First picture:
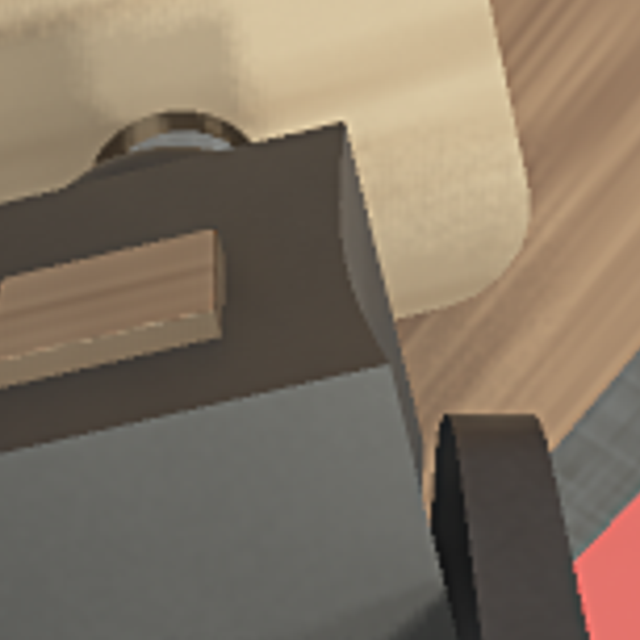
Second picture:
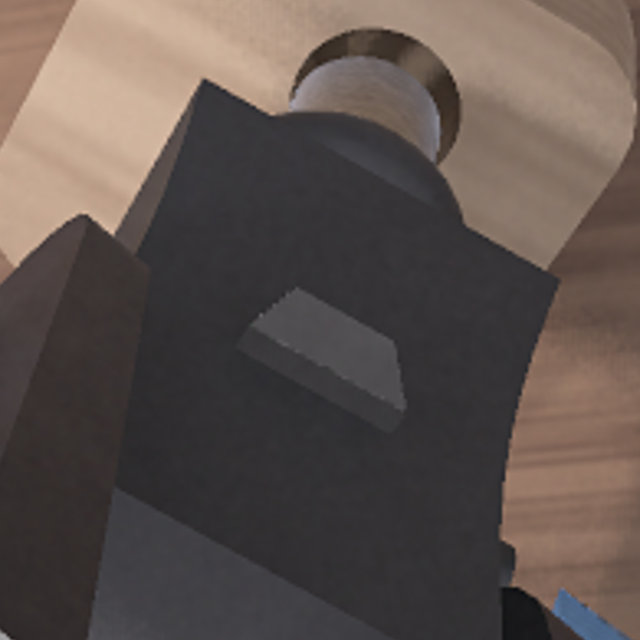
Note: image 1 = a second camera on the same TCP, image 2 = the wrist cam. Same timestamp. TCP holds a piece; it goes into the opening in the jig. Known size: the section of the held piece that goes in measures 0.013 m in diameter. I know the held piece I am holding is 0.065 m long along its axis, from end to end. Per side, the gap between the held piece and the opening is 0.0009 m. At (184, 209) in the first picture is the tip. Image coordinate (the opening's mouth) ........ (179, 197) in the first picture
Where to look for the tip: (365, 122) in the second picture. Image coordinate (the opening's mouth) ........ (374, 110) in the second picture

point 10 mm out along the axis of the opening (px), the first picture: (182, 253)
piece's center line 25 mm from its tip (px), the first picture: (174, 331)
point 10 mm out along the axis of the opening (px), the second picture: (359, 155)
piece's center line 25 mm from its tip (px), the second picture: (309, 285)
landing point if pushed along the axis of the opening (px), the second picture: (369, 110)
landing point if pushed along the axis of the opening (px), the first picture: (183, 193)
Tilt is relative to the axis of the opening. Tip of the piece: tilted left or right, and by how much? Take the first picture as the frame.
Right by 3°
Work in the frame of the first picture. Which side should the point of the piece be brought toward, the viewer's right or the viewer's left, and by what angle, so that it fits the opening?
The viewer's left, 3°
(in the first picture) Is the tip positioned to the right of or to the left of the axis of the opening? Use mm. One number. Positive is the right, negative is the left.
0.3
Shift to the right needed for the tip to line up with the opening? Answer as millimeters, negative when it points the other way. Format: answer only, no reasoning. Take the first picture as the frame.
-0.3
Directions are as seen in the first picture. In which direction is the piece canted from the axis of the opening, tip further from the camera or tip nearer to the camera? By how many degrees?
further, 6 degrees
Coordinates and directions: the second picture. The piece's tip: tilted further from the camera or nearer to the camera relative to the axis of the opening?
nearer
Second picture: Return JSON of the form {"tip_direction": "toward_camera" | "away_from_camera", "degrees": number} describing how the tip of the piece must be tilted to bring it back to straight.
{"tip_direction": "away_from_camera", "degrees": 7}
